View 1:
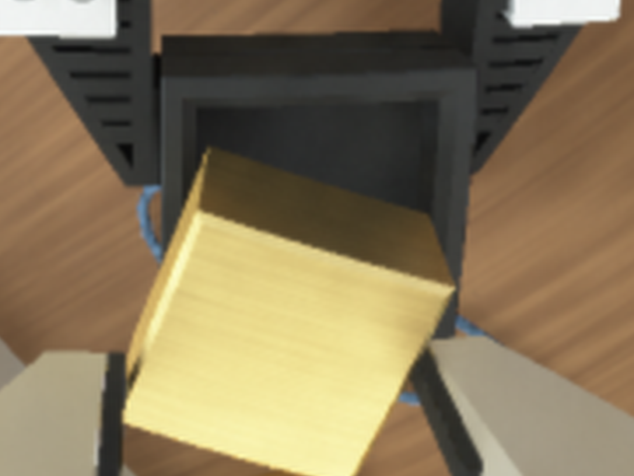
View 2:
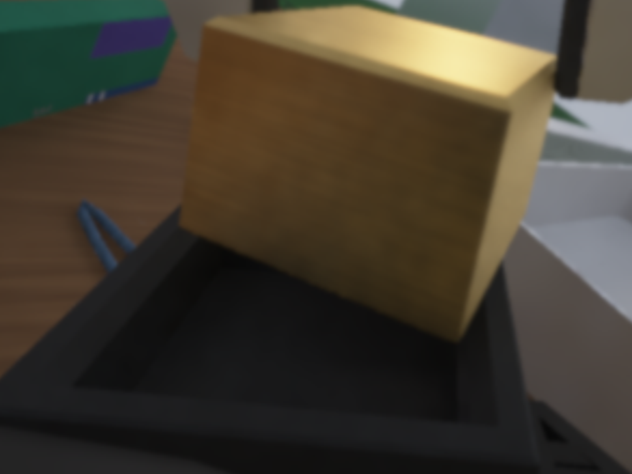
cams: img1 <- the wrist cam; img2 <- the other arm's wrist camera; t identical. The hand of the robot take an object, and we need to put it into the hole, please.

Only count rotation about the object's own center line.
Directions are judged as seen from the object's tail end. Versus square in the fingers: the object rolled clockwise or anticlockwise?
Clockwise
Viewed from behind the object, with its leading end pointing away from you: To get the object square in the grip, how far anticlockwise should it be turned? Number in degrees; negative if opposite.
19
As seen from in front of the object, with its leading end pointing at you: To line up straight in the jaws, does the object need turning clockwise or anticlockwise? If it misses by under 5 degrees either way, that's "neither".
Clockwise
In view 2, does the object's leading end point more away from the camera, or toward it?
Away
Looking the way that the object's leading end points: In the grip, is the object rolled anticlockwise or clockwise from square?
Clockwise
